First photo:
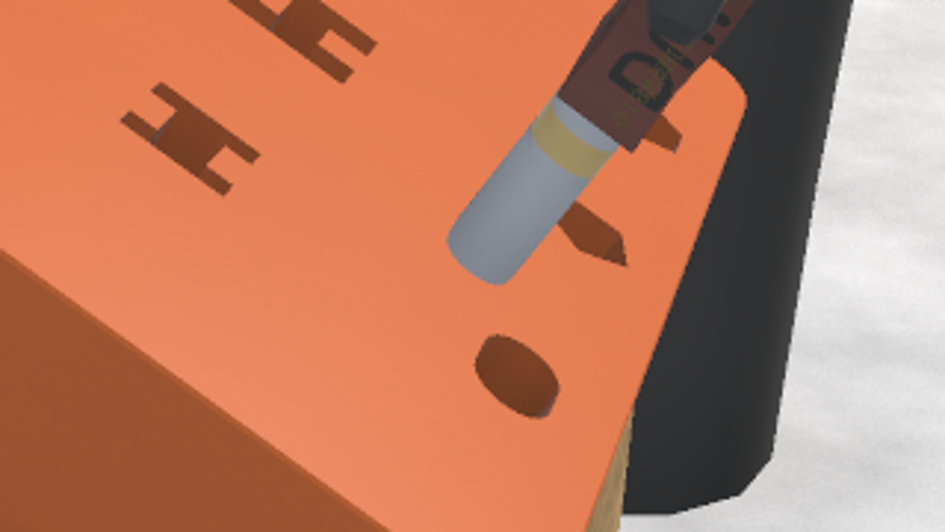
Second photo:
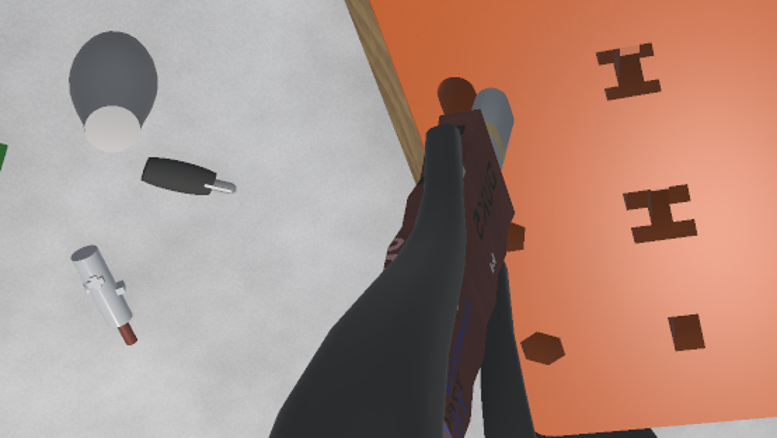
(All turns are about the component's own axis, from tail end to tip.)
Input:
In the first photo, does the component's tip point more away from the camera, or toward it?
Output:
Away
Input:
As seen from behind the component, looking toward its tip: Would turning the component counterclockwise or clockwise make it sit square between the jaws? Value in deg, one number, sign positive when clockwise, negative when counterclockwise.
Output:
0
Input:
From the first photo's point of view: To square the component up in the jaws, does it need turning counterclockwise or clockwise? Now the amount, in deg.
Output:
0 degrees
